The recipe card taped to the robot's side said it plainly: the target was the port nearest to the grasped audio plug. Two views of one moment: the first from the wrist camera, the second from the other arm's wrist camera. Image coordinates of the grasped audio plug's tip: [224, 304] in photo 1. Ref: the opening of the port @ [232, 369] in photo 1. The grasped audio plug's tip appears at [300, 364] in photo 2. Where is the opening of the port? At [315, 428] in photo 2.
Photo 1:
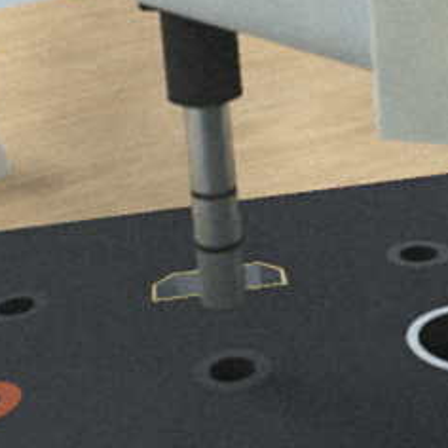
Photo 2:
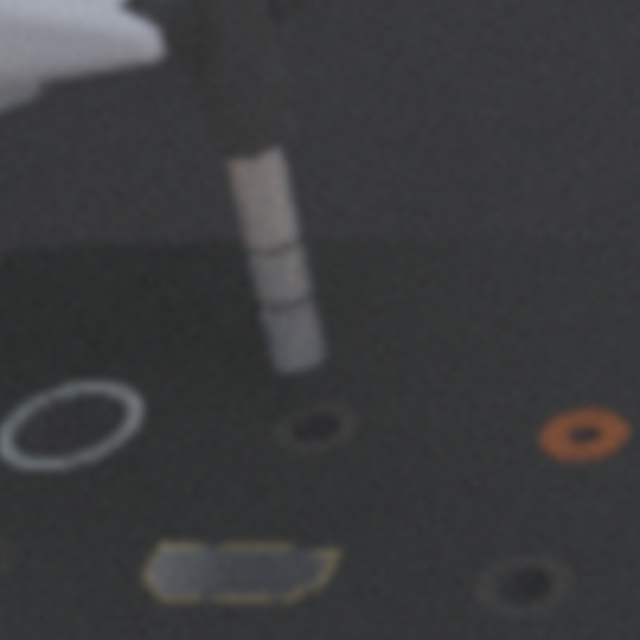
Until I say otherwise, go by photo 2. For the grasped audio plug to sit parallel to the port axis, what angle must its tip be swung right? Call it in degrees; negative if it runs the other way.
0
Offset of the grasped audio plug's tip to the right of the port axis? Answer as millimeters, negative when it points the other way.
0.0
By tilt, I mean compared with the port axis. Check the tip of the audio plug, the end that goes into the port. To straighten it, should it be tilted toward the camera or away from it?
Away from it
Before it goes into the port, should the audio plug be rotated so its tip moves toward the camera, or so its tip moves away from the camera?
It should be rotated so its tip moves away from the camera.
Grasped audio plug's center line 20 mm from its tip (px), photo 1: [211, 167]
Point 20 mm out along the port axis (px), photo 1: [215, 232]
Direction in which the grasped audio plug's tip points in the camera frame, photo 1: [0.09, 0.98, 0.17]
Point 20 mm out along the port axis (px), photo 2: [284, 291]
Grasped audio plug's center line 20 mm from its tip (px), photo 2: [268, 218]
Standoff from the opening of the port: 9.6 mm
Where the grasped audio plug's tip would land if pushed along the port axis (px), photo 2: [315, 428]
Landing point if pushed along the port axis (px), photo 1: [232, 369]
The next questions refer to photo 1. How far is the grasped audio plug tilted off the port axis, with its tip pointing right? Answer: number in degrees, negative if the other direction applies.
-2
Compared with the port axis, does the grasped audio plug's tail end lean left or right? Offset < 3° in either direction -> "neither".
neither
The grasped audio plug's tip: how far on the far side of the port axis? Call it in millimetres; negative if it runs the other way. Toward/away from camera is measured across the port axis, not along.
0.0
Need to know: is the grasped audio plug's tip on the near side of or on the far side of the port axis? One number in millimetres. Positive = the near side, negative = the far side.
0.0
